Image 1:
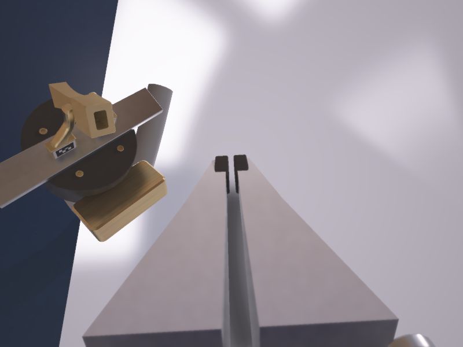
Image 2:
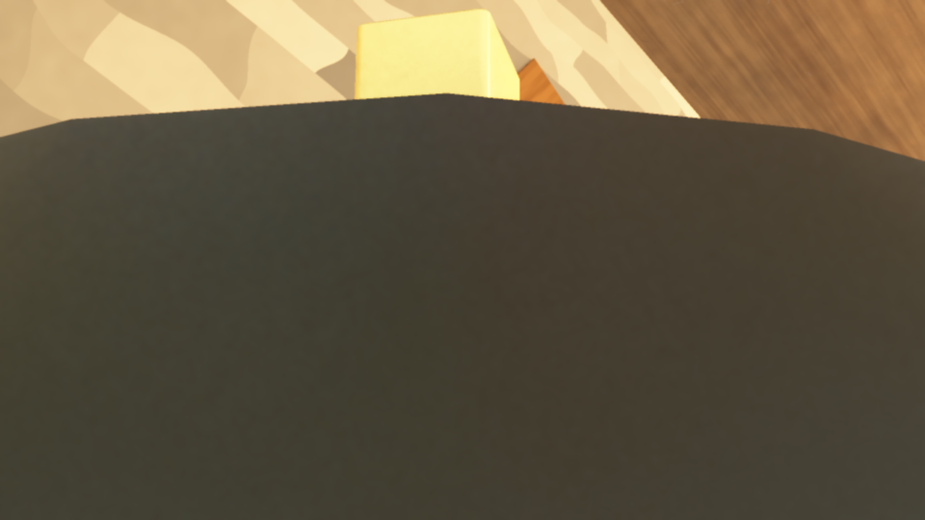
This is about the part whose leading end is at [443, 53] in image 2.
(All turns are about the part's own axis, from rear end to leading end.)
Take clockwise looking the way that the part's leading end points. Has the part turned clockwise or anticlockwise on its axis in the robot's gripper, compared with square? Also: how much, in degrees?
16° anticlockwise

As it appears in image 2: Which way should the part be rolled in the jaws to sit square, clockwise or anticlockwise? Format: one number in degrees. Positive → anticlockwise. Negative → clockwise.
-16

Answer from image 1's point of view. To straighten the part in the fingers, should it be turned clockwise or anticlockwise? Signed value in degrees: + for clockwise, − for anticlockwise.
-16

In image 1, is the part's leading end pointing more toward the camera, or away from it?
toward

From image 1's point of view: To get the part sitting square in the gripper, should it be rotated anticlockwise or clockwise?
anticlockwise
